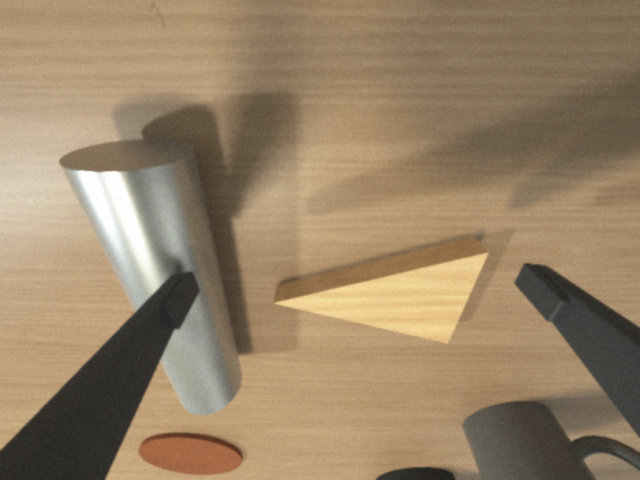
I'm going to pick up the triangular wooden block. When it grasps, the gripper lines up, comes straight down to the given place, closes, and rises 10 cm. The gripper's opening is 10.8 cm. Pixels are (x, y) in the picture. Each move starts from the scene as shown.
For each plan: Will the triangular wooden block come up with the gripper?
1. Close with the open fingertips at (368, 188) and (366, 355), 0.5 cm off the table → Yes
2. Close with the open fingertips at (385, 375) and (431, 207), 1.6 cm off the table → No
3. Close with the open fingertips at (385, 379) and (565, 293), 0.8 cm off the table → No
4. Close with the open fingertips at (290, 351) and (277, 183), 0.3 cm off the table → Yes
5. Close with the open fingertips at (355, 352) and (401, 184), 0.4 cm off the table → Yes
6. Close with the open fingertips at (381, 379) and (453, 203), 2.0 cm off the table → No
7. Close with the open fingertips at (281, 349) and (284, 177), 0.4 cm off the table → Yes
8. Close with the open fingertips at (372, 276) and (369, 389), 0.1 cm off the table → No
